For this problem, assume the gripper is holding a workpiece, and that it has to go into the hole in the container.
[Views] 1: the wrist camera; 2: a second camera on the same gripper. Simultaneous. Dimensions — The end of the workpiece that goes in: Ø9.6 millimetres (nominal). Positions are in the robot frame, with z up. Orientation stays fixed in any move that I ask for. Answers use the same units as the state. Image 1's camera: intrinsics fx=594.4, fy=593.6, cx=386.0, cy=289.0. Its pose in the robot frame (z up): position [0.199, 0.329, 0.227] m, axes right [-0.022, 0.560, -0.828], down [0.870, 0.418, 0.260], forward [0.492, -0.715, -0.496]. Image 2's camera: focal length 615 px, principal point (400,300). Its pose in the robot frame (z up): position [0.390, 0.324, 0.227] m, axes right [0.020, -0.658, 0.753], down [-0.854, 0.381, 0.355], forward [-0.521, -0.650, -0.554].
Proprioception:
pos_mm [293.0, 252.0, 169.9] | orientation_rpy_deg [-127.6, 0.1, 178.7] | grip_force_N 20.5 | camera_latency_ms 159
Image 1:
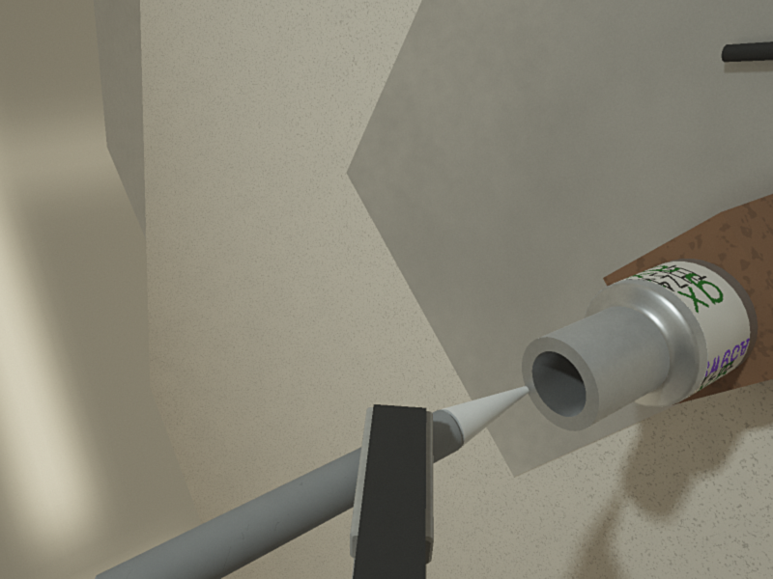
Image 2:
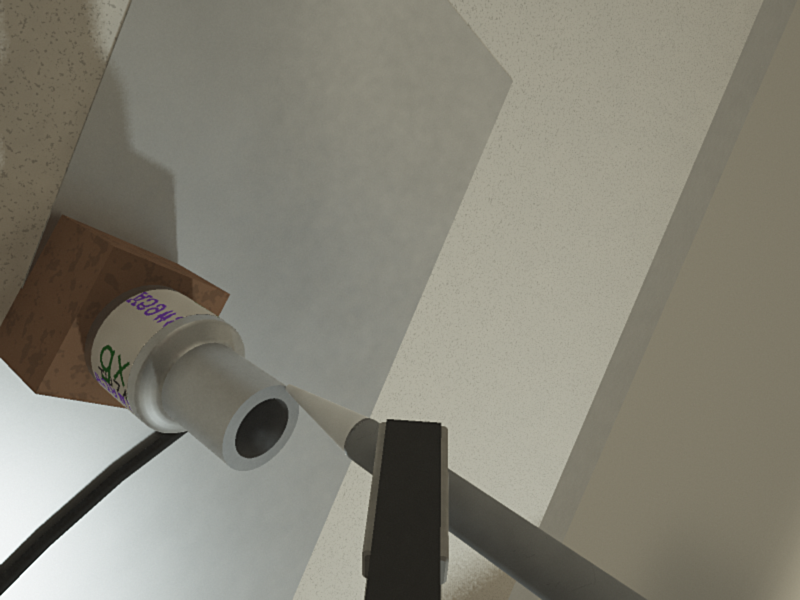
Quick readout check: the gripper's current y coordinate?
252.0 mm
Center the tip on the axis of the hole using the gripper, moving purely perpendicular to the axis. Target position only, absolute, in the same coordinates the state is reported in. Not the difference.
[285.5, 260.6, 169.9]
